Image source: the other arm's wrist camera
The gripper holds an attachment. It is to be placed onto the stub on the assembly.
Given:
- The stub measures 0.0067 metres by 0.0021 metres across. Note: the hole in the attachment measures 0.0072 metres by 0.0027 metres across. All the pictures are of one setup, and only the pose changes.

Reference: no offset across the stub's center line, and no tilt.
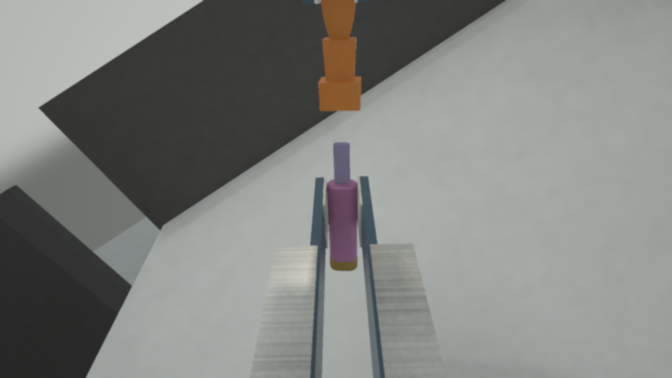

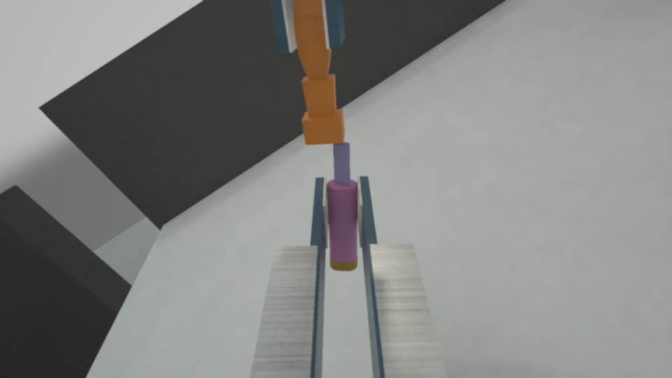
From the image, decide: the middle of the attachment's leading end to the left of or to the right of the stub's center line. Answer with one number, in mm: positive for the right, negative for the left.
-6
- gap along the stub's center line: 2 mm

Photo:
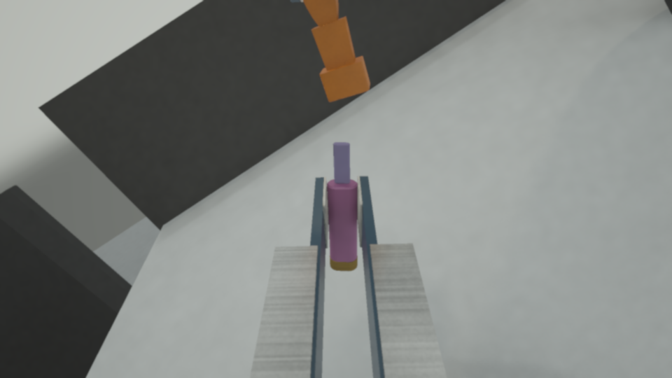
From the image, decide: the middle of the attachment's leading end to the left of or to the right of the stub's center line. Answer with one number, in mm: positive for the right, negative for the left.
3
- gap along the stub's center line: 20 mm

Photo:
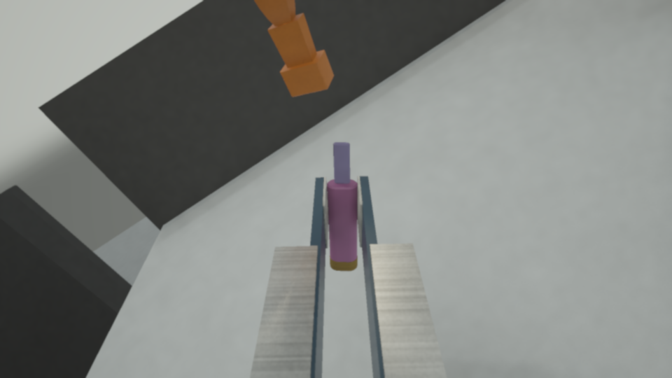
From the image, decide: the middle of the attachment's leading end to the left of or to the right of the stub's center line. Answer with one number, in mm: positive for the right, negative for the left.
-10
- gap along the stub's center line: 22 mm

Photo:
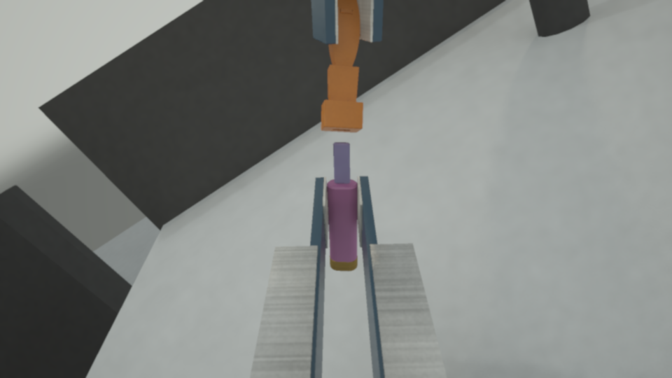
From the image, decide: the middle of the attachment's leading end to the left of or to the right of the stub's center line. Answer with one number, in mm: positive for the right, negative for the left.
0
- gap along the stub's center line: 5 mm

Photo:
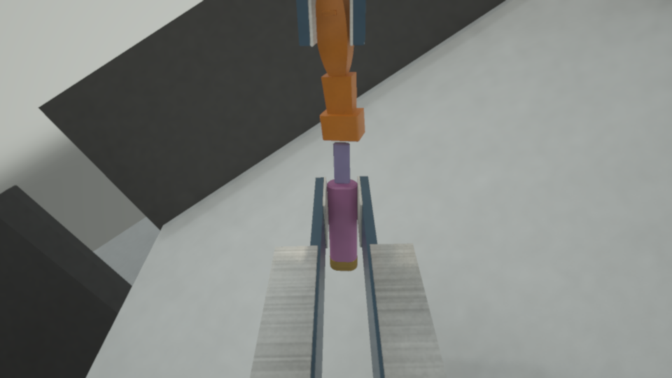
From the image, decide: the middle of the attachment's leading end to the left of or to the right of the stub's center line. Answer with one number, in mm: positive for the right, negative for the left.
1
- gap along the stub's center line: 2 mm

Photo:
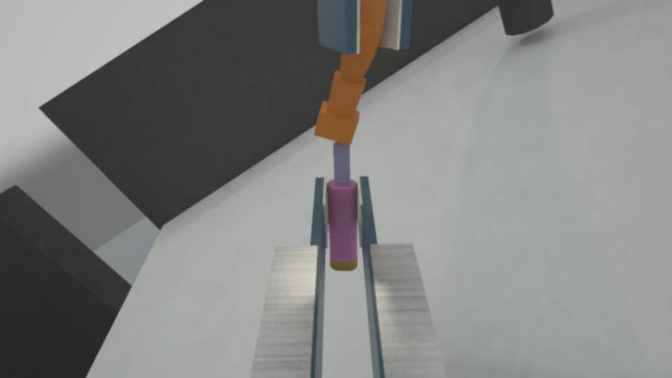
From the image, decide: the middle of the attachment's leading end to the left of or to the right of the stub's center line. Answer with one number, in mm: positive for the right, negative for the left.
-3
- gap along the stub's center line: 3 mm

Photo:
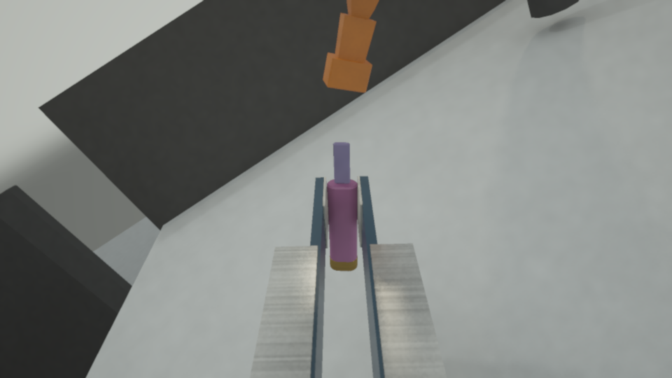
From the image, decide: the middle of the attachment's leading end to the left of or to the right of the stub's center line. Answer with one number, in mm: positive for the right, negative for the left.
1
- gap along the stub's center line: 21 mm
